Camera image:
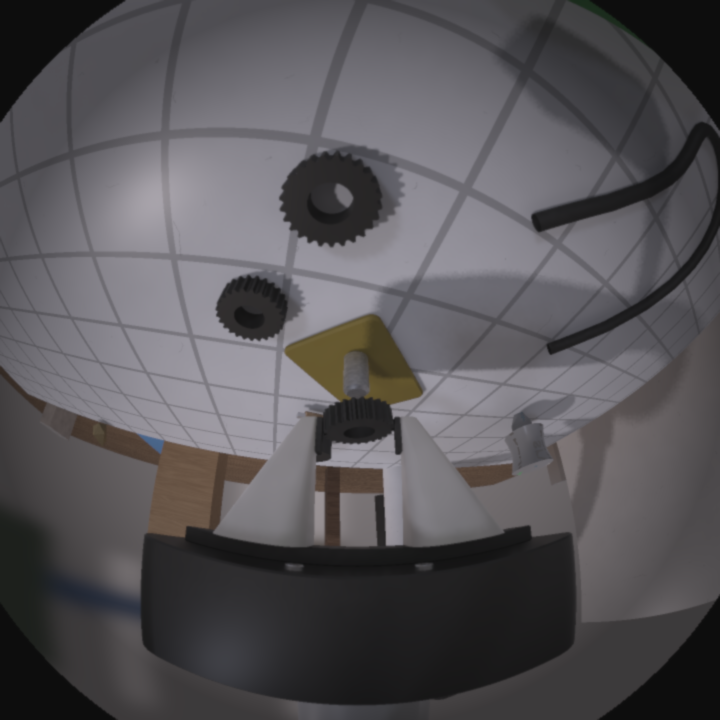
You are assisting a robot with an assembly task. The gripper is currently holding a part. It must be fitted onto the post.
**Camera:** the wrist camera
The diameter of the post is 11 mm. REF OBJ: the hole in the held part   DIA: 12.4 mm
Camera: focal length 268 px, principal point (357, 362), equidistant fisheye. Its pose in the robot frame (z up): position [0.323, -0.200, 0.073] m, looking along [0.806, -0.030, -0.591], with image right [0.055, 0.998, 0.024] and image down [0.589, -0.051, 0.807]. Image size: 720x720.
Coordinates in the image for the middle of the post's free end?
(356, 393)

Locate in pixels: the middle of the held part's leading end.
(357, 413)

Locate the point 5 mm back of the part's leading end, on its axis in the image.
(358, 424)

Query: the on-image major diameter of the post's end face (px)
20 px

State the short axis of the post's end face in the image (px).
10 px

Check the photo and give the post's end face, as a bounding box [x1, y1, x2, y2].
[346, 388, 366, 398]

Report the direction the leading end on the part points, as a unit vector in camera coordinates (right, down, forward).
[-0.09, -0.80, 0.59]

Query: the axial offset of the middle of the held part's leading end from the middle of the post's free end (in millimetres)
9.2 mm

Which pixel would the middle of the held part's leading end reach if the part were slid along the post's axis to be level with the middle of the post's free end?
(356, 393)

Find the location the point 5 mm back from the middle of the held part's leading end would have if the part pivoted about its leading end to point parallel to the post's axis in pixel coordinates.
(357, 424)

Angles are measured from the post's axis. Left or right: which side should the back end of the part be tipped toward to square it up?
Left

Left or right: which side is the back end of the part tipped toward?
Right

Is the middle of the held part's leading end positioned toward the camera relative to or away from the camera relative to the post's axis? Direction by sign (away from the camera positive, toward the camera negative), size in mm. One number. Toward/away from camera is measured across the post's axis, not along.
-0.2

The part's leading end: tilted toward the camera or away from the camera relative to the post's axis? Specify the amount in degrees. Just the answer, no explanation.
0 deg

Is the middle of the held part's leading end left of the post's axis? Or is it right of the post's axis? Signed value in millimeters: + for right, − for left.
0.1

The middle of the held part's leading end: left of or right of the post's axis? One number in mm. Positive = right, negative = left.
0.1

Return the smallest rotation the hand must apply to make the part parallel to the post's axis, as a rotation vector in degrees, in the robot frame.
[4, 0, 0]

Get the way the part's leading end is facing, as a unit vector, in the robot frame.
[0.00, -0.06, -1.00]

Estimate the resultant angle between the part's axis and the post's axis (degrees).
4 deg
